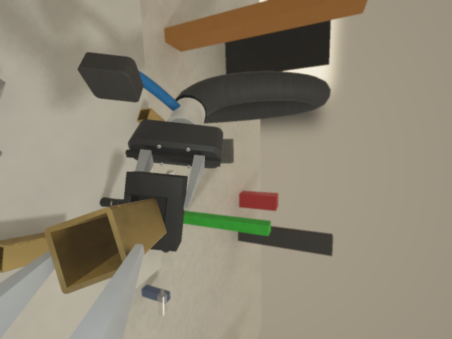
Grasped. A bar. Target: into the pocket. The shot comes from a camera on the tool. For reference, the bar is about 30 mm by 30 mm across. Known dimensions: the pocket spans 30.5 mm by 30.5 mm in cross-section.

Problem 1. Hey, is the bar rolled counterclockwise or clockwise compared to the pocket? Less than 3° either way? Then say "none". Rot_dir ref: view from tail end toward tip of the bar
Counterclockwise

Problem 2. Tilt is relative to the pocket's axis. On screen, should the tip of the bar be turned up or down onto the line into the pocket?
up

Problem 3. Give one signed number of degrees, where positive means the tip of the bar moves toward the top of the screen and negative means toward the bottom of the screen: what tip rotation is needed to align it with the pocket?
5

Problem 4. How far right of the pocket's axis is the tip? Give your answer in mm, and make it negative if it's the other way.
3.8

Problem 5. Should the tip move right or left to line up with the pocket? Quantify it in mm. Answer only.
Left, 3.8 mm

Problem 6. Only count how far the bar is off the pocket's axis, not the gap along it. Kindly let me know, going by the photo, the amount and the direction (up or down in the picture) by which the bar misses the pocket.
Down, 1.3 mm

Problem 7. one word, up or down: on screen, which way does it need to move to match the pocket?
up

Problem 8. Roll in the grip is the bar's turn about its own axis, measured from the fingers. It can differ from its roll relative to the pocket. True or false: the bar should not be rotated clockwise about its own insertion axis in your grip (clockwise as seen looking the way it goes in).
False

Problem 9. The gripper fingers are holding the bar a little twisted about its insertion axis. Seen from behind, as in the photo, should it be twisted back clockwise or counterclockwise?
Clockwise
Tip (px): (142, 221)
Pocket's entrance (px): (146, 214)
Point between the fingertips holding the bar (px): (101, 247)
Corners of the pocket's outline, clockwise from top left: (130, 195), (165, 199), (162, 233), (126, 230)
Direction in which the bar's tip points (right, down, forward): [-0.05, 0.08, 1.00]
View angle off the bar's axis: 20°
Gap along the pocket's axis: 19.4 mm
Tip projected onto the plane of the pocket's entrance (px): (150, 216)
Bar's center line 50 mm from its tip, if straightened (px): (111, 244)
